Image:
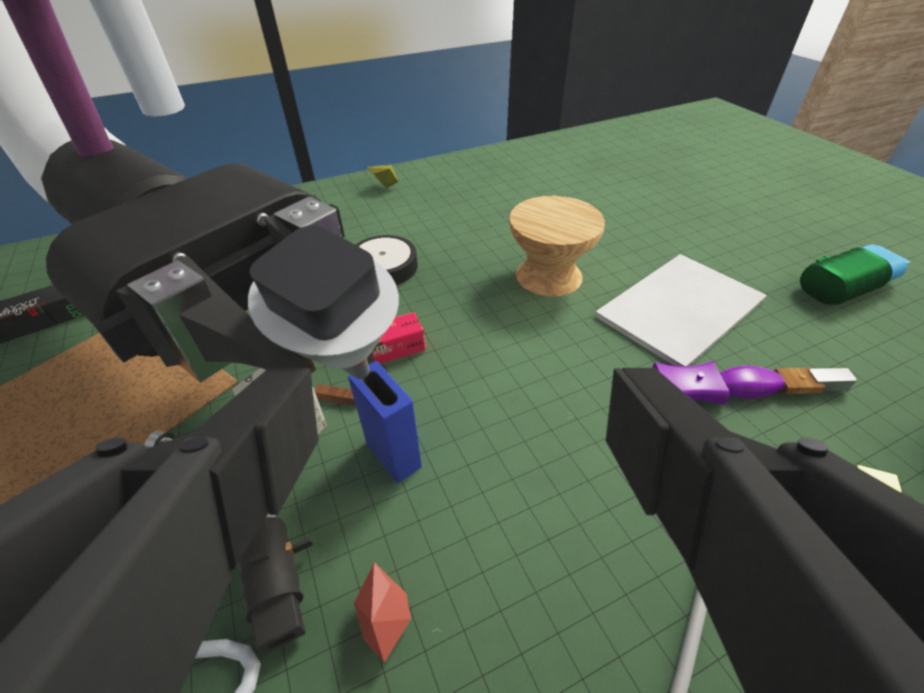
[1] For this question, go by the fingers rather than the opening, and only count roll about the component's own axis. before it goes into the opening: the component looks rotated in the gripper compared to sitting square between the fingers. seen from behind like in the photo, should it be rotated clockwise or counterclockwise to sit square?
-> clockwise
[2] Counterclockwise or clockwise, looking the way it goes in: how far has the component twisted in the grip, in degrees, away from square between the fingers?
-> counterclockwise, 4 degrees
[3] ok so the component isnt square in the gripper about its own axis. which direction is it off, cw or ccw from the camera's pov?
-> ccw
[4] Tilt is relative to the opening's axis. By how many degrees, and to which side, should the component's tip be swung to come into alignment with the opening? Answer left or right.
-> 2 degrees, left
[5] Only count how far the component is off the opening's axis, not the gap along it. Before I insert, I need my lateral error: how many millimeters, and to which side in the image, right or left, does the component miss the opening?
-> 9.5 mm, left
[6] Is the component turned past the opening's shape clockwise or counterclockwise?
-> counterclockwise
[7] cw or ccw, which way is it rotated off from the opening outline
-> ccw
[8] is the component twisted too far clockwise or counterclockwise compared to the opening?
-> counterclockwise
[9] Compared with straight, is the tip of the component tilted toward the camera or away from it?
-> The tip is tilted 9° away from the camera.
